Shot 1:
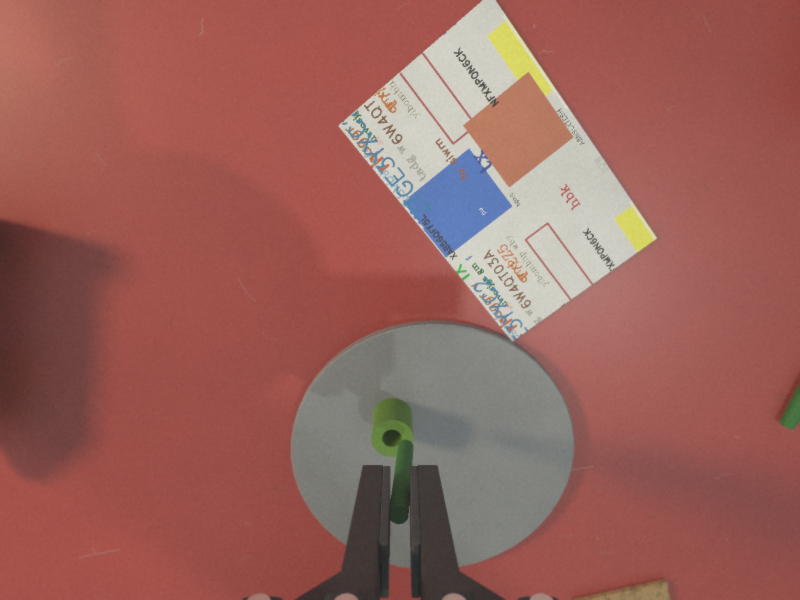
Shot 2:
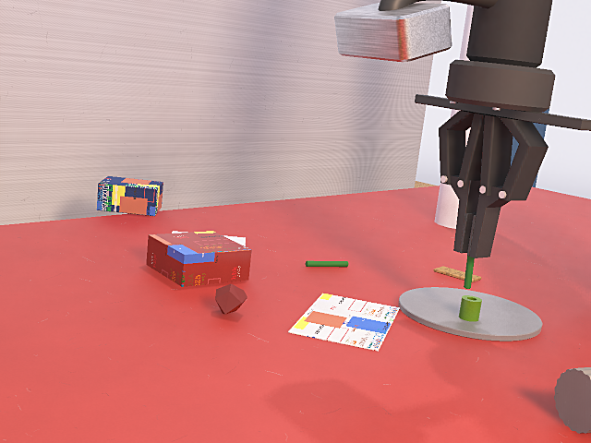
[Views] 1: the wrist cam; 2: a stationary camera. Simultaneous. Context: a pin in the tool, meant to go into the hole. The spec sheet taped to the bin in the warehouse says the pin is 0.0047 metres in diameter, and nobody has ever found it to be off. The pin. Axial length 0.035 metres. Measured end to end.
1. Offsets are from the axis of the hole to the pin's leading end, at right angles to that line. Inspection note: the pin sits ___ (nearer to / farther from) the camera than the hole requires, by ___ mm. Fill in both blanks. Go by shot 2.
Farther from, 1.6 mm

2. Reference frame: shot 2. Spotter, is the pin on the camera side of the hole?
No

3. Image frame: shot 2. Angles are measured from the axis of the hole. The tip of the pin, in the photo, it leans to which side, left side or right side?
right

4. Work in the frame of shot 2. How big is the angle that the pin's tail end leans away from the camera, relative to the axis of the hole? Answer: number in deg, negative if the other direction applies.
-7.8

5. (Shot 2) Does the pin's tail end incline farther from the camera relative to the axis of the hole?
no
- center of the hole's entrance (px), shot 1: (392, 438)
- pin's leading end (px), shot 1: (405, 446)
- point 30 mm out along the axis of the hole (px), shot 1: (390, 504)
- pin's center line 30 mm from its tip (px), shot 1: (399, 502)
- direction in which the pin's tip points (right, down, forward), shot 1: [0.06, -0.17, 0.98]
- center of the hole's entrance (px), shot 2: (471, 298)
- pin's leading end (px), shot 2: (467, 287)
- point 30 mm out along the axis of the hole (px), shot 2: (479, 254)
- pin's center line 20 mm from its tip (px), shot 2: (470, 259)
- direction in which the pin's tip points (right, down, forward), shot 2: [-0.04, 0.94, 0.33]
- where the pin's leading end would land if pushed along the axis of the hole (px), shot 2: (465, 296)
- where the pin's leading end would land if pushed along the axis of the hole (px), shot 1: (405, 434)

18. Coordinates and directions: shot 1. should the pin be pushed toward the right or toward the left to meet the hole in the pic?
toward the left

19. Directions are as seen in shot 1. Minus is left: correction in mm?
-4.1 mm
